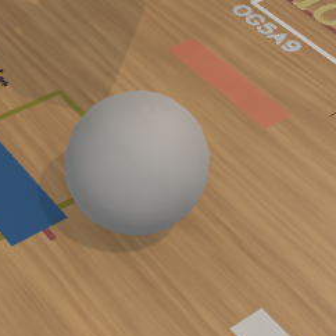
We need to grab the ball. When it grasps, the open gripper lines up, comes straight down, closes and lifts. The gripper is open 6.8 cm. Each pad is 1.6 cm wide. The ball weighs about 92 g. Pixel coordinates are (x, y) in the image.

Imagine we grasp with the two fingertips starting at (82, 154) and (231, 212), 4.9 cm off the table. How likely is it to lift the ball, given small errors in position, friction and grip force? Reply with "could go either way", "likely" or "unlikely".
unlikely
